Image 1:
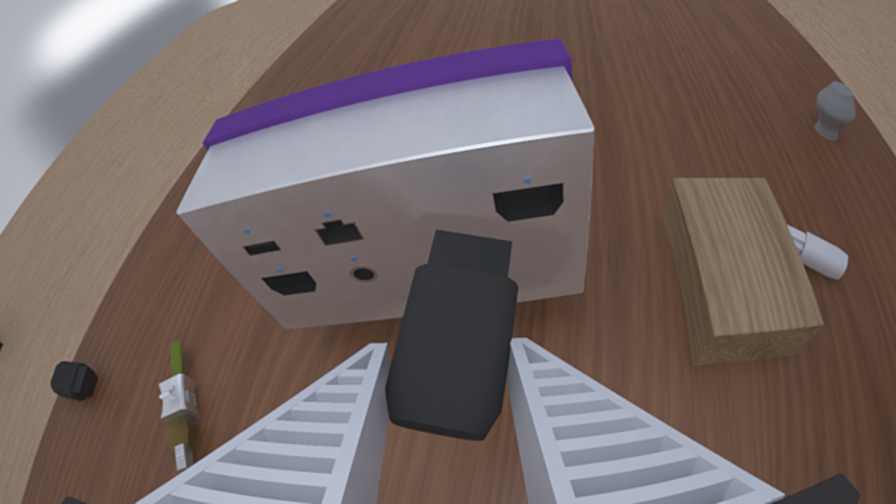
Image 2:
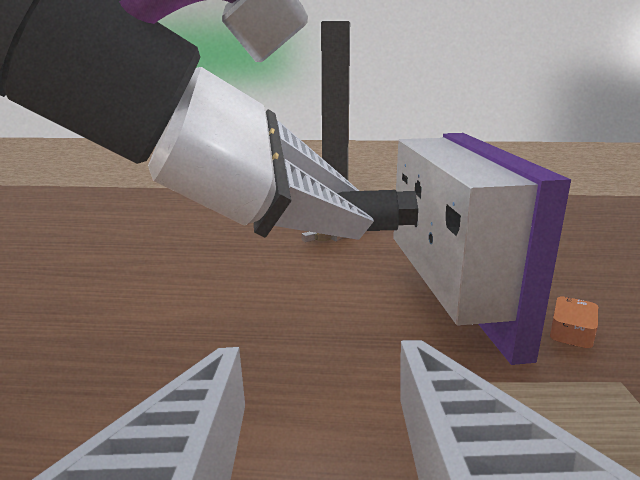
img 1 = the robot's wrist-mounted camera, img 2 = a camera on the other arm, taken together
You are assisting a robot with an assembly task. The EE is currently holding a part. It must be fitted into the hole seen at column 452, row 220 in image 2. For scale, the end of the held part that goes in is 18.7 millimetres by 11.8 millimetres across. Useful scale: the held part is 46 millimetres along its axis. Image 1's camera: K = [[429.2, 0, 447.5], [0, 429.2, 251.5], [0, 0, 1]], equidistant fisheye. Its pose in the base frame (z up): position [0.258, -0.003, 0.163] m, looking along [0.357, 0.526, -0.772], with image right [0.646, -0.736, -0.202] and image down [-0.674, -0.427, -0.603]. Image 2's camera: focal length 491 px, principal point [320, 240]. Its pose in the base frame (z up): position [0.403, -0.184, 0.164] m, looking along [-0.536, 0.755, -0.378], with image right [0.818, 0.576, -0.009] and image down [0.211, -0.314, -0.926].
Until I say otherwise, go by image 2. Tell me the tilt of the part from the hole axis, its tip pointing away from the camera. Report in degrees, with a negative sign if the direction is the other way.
-13
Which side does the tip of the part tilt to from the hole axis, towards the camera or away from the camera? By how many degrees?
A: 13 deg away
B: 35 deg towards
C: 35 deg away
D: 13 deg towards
D
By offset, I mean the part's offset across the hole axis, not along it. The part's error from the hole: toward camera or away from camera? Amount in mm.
Away from camera, 14.8 mm.
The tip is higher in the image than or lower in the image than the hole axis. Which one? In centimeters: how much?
Higher, 0.71 cm
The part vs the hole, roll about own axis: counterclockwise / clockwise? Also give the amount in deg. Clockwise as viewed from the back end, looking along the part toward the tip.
Clockwise, 12 deg
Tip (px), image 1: [472, 247]
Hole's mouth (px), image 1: [529, 203]
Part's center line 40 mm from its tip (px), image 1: [442, 404]
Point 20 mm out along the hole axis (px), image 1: [541, 262]
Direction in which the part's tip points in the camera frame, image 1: [0.19, -0.83, 0.53]
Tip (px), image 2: [416, 208]
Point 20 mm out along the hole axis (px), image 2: [414, 222]
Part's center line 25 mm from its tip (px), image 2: [369, 210]
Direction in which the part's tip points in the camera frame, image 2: [0.99, -0.02, -0.11]
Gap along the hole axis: 1.36 cm
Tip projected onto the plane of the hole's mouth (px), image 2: [441, 207]
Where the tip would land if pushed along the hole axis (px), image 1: [469, 208]
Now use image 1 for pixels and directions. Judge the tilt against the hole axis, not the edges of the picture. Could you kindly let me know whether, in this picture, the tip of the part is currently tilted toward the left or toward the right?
The tip is tilted toward the right.
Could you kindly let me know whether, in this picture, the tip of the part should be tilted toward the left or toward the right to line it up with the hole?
The tip should be tilted toward the left.
